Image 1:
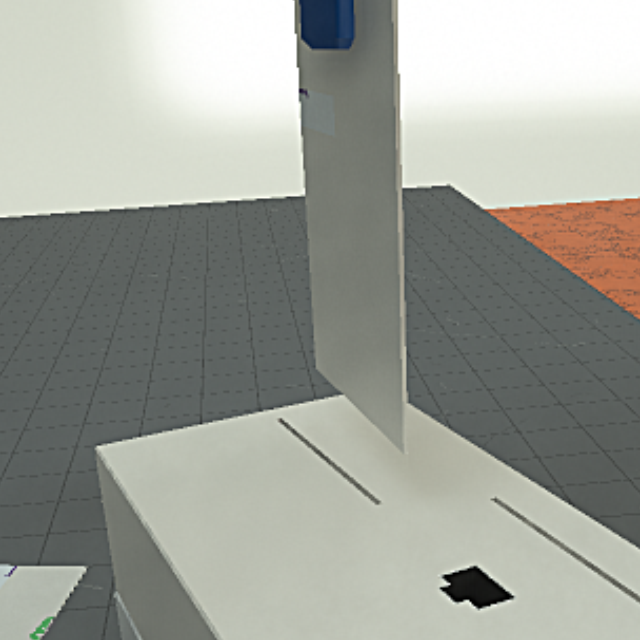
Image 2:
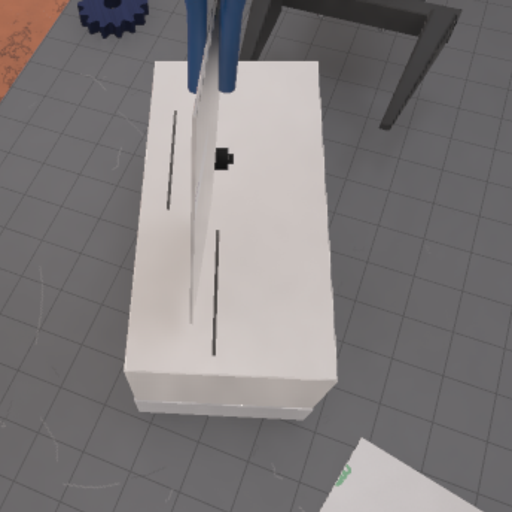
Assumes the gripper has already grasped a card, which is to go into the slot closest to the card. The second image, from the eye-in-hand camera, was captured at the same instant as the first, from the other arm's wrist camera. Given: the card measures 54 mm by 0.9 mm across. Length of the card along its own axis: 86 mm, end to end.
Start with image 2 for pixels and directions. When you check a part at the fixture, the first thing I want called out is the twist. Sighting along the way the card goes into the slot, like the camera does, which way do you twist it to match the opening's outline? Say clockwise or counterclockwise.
counterclockwise

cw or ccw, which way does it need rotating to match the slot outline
ccw

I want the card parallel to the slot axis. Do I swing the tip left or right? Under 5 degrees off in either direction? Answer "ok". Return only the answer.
ok

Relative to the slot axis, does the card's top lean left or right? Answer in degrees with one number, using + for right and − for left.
0

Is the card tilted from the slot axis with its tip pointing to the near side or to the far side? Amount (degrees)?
Near side, 1 degree

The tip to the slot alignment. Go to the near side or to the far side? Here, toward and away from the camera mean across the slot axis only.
Near side

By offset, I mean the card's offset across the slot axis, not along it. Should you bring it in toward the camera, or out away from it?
In toward the camera

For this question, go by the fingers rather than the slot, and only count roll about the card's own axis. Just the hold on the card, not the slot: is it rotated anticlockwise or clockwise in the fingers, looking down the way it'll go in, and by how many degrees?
Clockwise, 7°

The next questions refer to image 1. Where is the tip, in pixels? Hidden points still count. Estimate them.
(357, 407)

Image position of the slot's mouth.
(323, 457)

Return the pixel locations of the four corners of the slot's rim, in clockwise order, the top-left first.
(277, 420), (282, 419), (380, 501), (374, 503)

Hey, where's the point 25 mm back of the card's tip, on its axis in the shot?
(352, 294)

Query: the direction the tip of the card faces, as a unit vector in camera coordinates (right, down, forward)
[0.06, 0.91, 0.41]

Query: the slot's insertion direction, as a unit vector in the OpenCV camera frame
[0.05, 0.92, 0.39]

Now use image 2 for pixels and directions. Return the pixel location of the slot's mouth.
(215, 289)

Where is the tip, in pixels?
(201, 258)

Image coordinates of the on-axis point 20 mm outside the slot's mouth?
(218, 261)

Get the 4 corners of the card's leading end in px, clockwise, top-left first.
(209, 201), (211, 202), (192, 321), (190, 320)

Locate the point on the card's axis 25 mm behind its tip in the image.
(203, 214)

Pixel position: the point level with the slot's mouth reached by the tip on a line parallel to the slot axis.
(200, 275)

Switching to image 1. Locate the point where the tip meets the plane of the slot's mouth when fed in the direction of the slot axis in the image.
(359, 460)

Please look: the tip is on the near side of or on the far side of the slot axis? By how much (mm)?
Near side, 2.9 mm

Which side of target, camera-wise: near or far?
Near.
